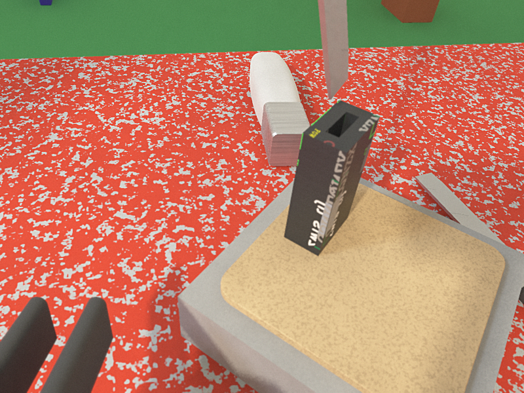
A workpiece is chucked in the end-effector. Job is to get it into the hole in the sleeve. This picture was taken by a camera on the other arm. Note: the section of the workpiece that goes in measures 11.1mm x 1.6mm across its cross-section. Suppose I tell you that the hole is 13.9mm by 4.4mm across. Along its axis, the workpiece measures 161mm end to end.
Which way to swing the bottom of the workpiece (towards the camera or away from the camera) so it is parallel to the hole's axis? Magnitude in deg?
10° towards
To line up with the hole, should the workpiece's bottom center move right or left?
Right
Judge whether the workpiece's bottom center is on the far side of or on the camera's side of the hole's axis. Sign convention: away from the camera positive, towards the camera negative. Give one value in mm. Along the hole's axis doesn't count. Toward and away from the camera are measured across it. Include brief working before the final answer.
Bottom at (338, 88), hole at (342, 124)
Gap along the axis ≈ 7.9 mm
Pushed straight in, it lands at (333, 111)
Its miss has a component of 10.7 px away from the camera
Scale that way ≈ 1.79 px/mm
Offset = 10.7 / 1.79 = 6.0 mm
So: +6.0
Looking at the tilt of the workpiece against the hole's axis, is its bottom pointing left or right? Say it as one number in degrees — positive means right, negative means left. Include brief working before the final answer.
Bottom at (338, 88)
20 mm back along its center line: (334, 26)
If it were straight, that would be at (353, 21)
The difference has a component of 17.6 px left
At about 3.81 px/mm, that's 17.6 / 3.81 = 4.6 mm
Its rear end leans asin(4.6 / 20) = 13° that way, so its bottom points right
So: +13
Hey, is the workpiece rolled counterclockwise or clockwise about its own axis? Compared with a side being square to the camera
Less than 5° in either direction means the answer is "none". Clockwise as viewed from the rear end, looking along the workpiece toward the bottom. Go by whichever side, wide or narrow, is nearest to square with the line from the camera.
Clockwise
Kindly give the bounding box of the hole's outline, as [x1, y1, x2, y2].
[325, 111, 359, 137]
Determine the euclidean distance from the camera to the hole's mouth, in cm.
13.4 cm
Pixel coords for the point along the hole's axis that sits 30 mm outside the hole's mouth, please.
(368, 24)
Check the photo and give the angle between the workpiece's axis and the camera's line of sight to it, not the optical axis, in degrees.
53
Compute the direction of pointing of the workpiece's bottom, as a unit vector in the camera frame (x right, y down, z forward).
[0.19, 0.64, 0.75]
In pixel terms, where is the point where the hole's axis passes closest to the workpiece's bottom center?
(348, 101)
